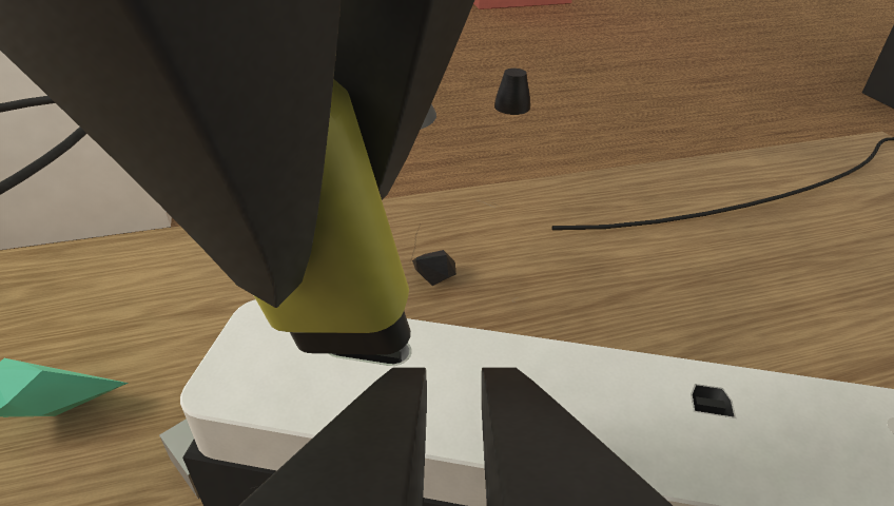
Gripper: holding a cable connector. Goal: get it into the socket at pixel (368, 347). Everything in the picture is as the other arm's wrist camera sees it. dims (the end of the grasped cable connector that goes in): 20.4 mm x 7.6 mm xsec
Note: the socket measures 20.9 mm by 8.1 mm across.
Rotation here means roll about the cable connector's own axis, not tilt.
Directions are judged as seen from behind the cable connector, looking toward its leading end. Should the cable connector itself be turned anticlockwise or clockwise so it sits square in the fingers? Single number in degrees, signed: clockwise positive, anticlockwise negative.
21

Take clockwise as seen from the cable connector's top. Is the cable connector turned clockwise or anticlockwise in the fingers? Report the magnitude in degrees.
21 degrees anticlockwise

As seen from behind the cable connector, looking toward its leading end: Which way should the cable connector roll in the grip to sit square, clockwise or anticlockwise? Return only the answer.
clockwise

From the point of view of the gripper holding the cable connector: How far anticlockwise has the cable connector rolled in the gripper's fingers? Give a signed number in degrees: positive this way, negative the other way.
21

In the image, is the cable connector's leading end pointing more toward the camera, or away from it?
away
